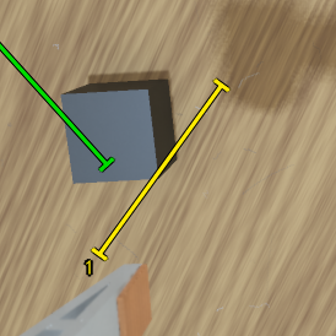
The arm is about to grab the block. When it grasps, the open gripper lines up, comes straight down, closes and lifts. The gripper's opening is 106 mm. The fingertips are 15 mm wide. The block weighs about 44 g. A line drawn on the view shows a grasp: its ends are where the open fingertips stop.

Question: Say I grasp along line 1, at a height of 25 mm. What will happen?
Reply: It slips out as the fingers close.
